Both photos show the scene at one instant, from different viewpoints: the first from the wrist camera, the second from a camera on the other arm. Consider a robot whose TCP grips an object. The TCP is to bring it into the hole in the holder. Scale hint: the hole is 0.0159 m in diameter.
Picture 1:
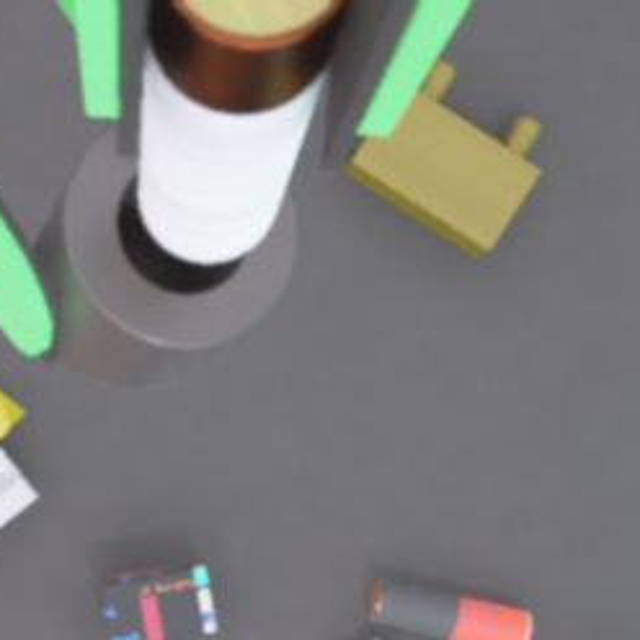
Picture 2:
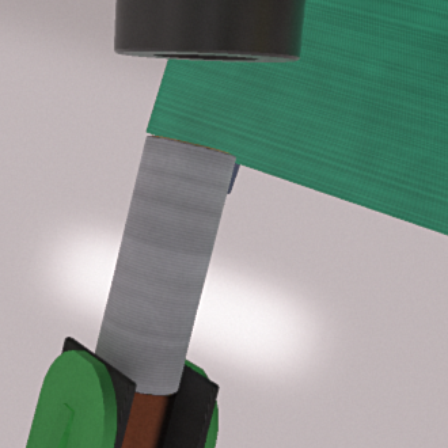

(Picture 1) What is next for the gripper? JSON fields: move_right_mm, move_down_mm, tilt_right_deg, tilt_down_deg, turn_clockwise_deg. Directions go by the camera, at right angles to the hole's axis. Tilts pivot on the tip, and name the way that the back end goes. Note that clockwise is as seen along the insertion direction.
{"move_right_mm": 1.0, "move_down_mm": -0.7, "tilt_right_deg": 13, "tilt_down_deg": 1, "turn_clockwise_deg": 0}
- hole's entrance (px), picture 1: (184, 225)
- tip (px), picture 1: (208, 194)
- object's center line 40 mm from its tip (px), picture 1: (244, 10)
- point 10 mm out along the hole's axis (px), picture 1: (209, 197)
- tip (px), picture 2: (191, 145)
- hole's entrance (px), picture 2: (205, 57)
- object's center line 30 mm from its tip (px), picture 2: (146, 330)
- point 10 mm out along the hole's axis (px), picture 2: (201, 124)
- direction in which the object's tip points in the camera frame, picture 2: [0.23, -0.97, -0.09]
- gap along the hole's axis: 13 mm
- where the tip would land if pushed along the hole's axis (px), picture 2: (197, 57)
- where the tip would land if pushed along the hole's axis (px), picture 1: (175, 231)

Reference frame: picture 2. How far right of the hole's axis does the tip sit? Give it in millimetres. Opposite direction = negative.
-1
